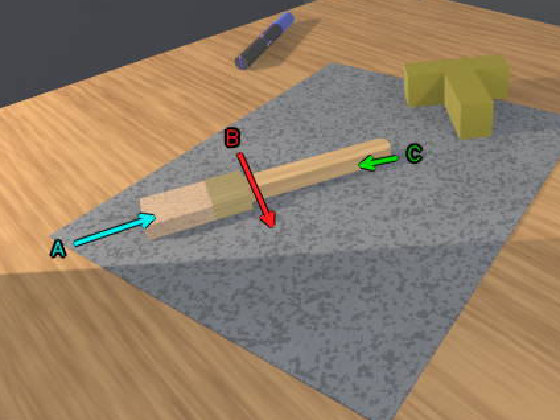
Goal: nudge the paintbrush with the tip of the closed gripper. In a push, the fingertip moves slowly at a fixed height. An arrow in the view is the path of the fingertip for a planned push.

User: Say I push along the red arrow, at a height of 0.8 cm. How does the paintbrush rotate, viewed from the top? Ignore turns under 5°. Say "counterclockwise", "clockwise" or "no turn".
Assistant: counterclockwise
